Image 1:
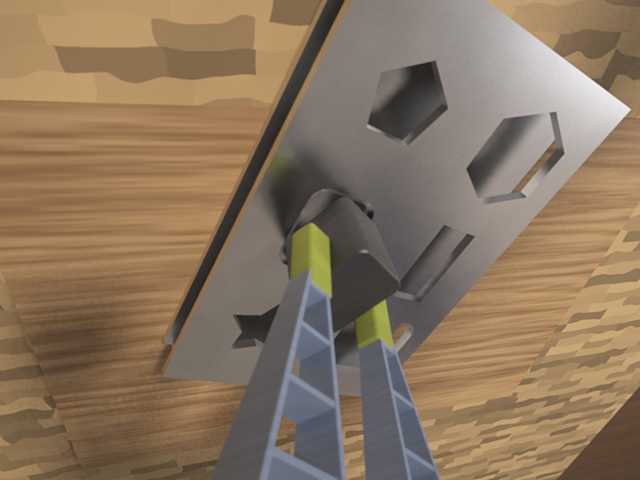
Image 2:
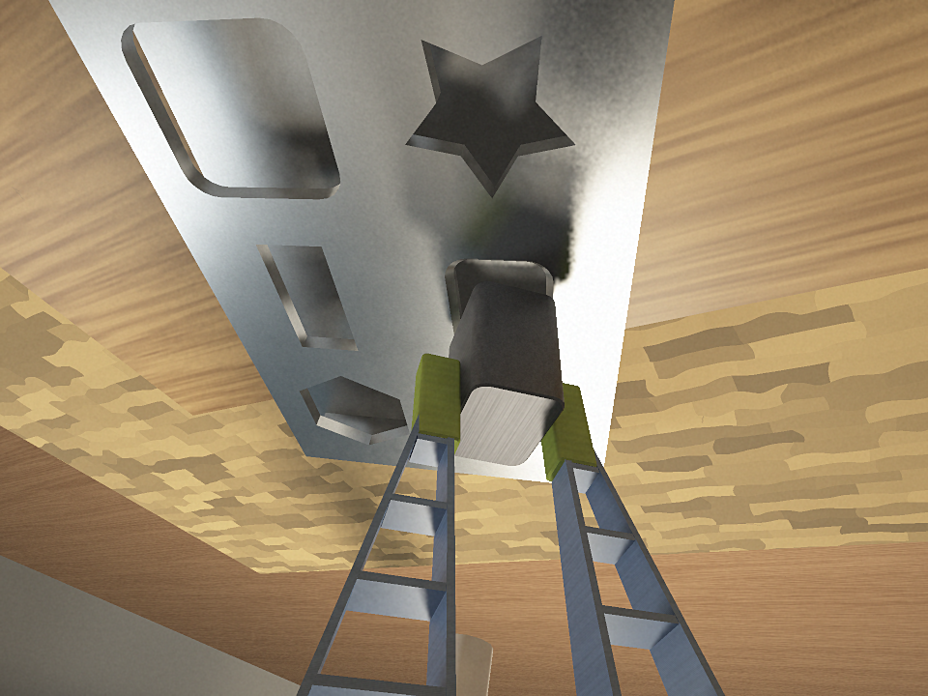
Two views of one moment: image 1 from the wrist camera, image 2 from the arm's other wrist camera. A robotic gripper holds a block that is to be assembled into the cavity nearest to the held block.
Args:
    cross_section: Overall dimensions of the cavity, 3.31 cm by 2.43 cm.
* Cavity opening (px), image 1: (326, 234)
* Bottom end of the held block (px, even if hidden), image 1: (330, 236)
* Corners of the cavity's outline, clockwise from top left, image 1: (319, 190), (374, 209), (331, 272), (279, 259)
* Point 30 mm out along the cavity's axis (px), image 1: (349, 288)
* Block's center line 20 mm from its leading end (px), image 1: (339, 269)
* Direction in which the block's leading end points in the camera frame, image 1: [-0.12, -0.57, 0.82]
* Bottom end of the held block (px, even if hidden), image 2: (499, 326)
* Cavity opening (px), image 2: (500, 312)
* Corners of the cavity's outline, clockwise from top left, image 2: (450, 263), (545, 267), (545, 354), (462, 349)
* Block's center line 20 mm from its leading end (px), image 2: (500, 384)
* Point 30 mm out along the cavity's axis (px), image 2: (483, 400)
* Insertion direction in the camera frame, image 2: [0.17, -0.75, 0.64]
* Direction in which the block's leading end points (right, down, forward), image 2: [0.04, -0.75, 0.66]
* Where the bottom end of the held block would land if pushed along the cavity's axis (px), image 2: (501, 317)
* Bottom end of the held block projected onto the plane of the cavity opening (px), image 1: (328, 230)
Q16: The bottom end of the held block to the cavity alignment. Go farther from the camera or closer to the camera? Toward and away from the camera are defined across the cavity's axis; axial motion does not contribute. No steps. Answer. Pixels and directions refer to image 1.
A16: Farther
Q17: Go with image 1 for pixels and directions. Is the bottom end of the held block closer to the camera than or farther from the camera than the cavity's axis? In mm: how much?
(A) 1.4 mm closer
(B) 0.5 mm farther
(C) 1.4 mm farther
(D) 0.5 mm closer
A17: A
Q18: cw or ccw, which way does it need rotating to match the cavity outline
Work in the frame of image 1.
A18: ccw
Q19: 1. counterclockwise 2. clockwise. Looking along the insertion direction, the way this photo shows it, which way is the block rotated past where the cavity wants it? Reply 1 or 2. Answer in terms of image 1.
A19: 2
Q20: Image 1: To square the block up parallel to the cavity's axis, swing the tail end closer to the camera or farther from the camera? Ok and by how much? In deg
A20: 6° farther
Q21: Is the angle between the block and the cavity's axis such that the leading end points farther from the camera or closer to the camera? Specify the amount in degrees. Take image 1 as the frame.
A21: 6° farther
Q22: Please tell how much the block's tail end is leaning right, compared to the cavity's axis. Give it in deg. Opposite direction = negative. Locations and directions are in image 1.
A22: -5
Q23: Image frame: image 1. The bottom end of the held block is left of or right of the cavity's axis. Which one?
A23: Right
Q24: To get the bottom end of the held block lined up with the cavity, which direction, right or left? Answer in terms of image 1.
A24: Left
